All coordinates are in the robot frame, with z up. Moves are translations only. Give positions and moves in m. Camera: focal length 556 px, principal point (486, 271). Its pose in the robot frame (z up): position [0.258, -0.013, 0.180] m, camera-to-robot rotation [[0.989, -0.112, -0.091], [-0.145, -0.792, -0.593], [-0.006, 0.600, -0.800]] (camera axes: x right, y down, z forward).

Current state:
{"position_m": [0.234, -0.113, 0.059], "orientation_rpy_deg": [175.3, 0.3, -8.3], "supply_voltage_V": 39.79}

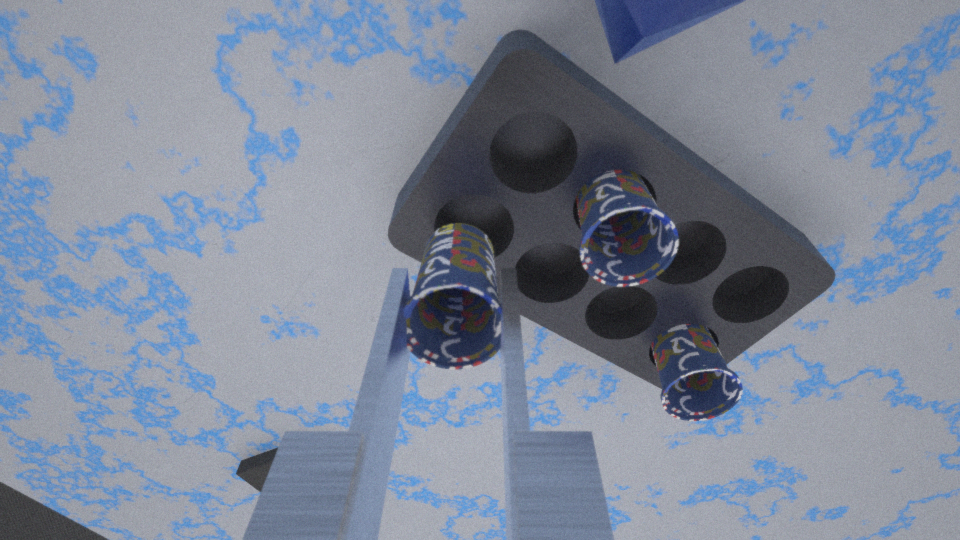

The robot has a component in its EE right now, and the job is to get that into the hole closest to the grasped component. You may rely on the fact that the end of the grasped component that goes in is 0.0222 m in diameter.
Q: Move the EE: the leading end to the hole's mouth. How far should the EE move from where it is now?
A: [0.005, 0.002, -0.010]
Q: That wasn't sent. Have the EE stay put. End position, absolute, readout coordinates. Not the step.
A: [0.234, -0.113, 0.059]
